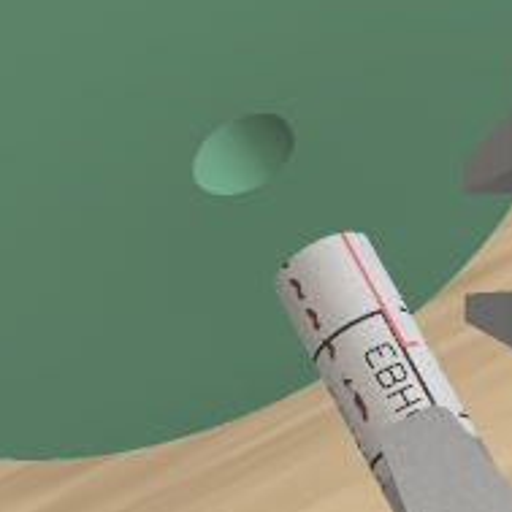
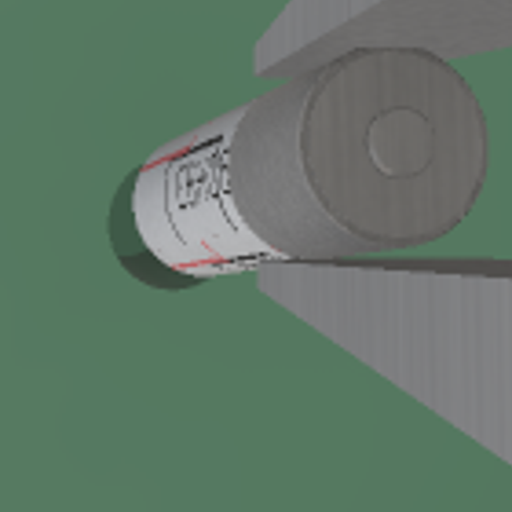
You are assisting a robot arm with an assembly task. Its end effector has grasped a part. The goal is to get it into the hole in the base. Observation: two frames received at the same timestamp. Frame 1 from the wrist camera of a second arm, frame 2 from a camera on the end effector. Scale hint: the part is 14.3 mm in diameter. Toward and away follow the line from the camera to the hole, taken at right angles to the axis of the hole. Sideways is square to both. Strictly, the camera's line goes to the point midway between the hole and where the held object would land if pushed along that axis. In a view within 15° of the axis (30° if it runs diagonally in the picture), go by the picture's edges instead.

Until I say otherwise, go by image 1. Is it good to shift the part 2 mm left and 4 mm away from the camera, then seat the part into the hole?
Not yet. That move goes the wrong way. Swing the part's rear end 10° towards the camera, pivoting on its tip. Move the part 2 mm left and 4 mm towards the camera. Then push it straight in.
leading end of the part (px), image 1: (320, 261)
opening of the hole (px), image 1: (244, 155)
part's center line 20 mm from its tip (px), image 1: (387, 384)
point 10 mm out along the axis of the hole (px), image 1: (273, 204)
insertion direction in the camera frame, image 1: [-0.46, -0.72, 0.52]
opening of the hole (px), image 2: (175, 222)
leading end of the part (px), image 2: (203, 204)
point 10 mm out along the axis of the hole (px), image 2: (199, 232)
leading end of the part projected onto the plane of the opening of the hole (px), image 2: (156, 187)
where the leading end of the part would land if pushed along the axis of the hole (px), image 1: (263, 166)
